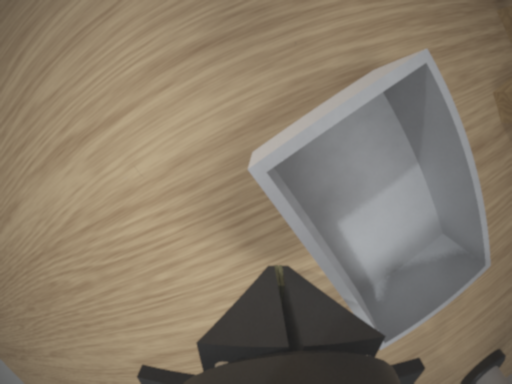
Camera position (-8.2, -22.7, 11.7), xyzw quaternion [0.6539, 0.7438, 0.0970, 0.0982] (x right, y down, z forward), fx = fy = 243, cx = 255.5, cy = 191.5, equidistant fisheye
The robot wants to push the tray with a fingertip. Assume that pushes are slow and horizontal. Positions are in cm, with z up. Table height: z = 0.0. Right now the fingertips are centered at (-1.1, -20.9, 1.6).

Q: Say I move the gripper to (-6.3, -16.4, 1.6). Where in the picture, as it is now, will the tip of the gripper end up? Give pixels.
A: (387, 188)

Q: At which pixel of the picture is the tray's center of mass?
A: (386, 210)

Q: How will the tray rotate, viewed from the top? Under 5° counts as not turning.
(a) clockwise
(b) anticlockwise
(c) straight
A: a

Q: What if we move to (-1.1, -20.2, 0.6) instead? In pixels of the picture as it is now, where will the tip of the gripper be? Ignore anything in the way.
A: (289, 265)

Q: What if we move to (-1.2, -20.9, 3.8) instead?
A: (280, 304)
